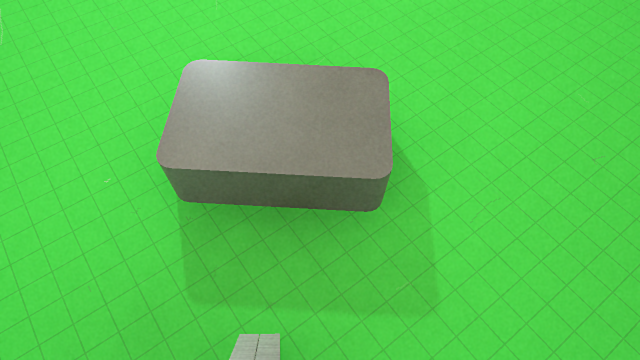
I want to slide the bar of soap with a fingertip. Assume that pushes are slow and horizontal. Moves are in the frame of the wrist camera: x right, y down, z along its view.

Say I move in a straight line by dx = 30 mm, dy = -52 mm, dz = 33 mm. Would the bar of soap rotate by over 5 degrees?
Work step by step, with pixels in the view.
The push goes from (260, 352) to (352, 177).
In the view, it goes mostly up.
The center of mass is at (282, 133). Projected to the push's height, it's at (283, 144).
The push's line passes right of the center of mass.
Pushing up, right of the center of mass, turns it counterclockwise.
Answer: Yes
